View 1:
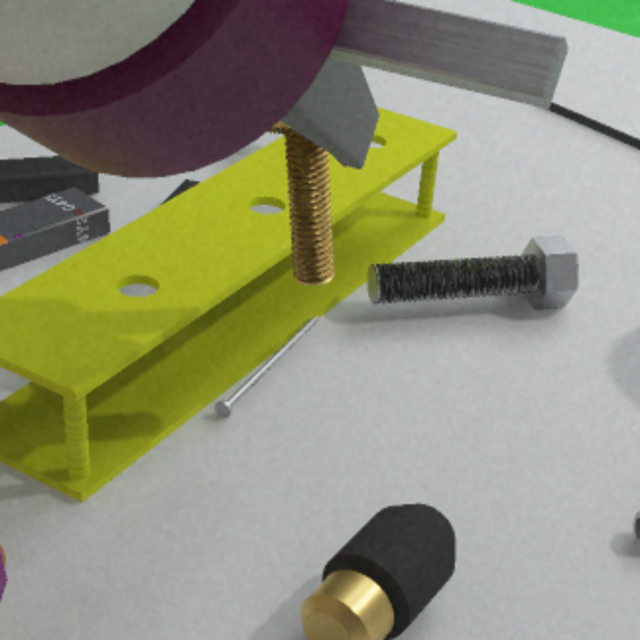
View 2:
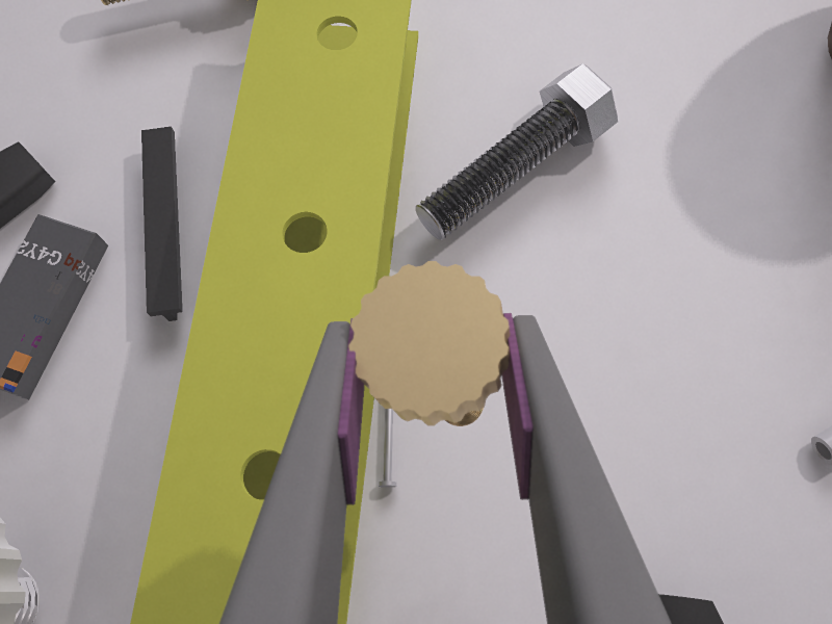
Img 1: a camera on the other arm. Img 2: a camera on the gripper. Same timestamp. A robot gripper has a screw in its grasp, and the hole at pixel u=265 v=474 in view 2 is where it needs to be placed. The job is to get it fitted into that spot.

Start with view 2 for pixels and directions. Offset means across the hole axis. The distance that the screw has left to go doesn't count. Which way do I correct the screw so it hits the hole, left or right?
left

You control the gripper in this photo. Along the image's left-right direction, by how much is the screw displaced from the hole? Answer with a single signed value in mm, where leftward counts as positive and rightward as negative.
-41 mm

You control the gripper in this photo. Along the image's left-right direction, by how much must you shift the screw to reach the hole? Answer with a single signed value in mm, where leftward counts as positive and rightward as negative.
+41 mm

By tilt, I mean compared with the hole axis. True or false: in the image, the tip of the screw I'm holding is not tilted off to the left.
True

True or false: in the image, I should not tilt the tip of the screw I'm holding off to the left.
False

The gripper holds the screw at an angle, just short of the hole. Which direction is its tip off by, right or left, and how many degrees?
Right, 7 degrees

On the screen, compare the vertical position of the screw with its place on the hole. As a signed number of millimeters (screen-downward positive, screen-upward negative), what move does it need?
+13 mm
